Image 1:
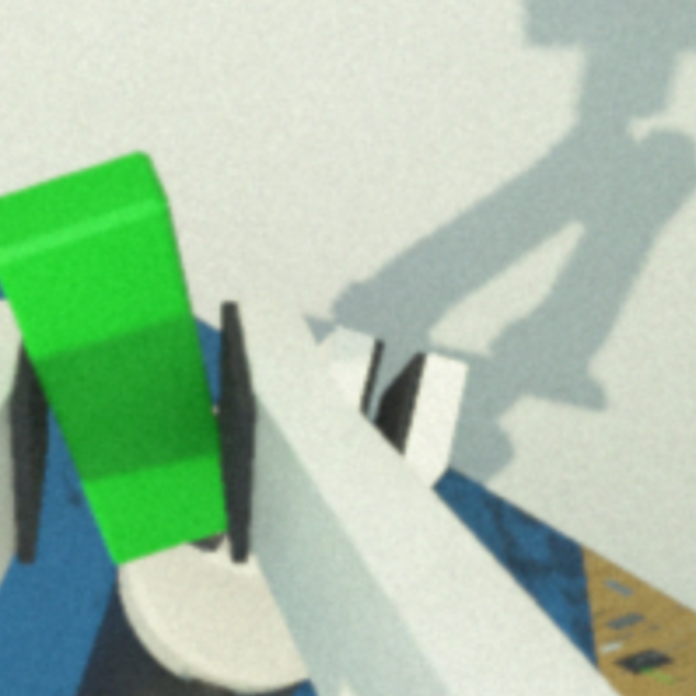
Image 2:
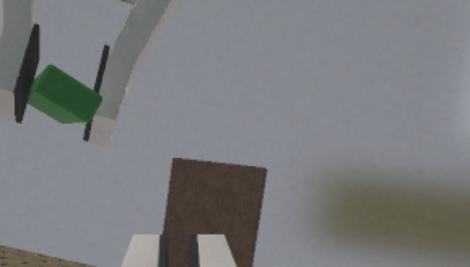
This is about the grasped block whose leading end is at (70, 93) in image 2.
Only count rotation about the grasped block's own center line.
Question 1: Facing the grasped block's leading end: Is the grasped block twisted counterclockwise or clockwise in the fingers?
clockwise
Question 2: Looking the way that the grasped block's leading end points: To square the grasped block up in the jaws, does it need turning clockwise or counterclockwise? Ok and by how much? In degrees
clockwise, 16°
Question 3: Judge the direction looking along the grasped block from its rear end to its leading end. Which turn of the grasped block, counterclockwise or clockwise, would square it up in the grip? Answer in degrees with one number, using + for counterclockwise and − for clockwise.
-16
